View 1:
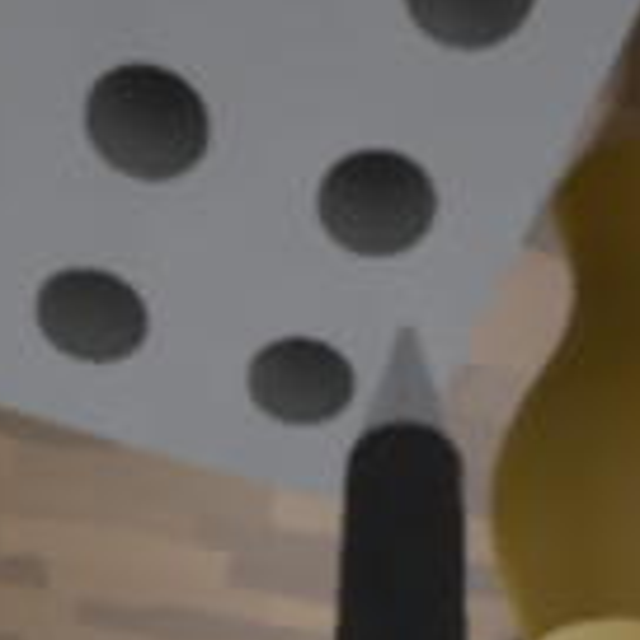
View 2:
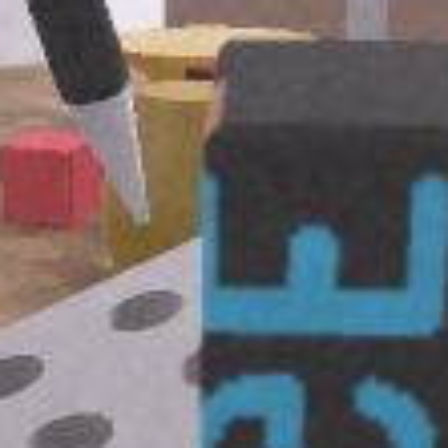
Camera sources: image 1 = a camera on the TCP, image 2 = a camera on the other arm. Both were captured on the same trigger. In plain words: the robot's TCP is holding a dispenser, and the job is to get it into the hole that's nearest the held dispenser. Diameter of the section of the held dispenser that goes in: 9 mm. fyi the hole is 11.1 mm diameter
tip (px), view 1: (407, 333)
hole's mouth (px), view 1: (376, 204)
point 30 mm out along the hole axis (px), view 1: (372, 411)
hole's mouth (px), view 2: (144, 310)
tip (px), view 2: (142, 220)
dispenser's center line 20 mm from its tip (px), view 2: (97, 91)
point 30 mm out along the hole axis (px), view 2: (84, 108)
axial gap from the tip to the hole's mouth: 10 mm
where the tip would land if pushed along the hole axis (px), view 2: (160, 284)
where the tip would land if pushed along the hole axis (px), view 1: (407, 269)

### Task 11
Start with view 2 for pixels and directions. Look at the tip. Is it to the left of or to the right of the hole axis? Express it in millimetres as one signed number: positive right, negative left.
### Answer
3

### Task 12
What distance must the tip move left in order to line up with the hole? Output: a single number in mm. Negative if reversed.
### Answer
3

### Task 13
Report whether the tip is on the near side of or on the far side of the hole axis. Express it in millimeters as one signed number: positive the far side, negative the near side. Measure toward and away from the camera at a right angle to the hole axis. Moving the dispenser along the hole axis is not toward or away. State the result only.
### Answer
7

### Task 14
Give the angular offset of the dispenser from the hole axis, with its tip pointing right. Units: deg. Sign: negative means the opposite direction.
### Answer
3

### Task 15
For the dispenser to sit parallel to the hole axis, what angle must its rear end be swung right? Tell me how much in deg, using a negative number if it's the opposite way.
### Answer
3

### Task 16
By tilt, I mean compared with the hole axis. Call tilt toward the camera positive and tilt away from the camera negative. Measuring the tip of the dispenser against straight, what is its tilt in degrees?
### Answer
-3°

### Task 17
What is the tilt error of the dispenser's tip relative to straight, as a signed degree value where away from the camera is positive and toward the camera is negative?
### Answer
+3°
